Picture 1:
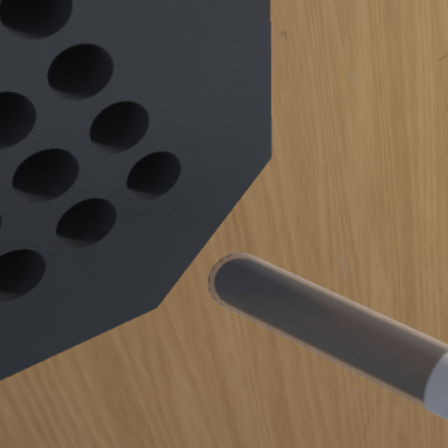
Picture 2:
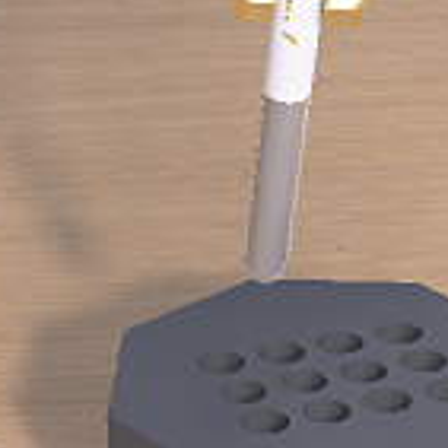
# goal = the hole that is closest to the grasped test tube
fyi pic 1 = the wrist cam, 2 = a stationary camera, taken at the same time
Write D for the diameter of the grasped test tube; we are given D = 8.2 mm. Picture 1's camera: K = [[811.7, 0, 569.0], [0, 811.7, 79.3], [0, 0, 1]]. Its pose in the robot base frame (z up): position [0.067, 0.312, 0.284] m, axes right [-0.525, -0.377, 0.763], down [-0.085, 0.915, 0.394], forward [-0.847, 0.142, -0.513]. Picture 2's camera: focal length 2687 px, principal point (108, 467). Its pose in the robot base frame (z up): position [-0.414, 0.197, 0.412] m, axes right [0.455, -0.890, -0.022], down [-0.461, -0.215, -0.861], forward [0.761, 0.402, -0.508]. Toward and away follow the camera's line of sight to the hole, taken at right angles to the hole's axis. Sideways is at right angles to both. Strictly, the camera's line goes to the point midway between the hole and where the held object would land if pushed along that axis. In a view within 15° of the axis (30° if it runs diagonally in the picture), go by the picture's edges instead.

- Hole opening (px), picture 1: (154, 175)
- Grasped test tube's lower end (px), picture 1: (218, 271)
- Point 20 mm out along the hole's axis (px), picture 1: (217, 232)
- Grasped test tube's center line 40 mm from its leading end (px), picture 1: (433, 374)
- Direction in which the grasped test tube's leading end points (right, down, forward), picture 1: [-0.88, -0.25, 0.40]
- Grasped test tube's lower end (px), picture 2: (263, 278)
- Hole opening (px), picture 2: (264, 421)
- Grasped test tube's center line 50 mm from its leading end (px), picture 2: (292, 47)
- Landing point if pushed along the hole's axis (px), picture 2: (262, 410)
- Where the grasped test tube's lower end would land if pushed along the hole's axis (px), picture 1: (130, 187)
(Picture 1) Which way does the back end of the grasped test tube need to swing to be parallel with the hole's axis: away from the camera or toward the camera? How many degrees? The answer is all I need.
Toward, 1°
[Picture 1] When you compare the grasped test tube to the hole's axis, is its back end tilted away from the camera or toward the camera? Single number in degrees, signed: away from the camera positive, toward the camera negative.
1
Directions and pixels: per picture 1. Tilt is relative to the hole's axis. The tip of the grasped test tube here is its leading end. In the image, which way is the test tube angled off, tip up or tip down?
Tip down
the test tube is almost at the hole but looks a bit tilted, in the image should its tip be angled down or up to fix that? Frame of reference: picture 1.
its tip should be angled up.
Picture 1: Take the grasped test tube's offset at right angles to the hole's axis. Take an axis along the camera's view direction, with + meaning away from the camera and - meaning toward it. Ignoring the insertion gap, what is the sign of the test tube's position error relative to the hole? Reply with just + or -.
-
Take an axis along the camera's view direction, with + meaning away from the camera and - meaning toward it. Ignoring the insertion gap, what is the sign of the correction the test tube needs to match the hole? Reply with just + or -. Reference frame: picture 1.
+
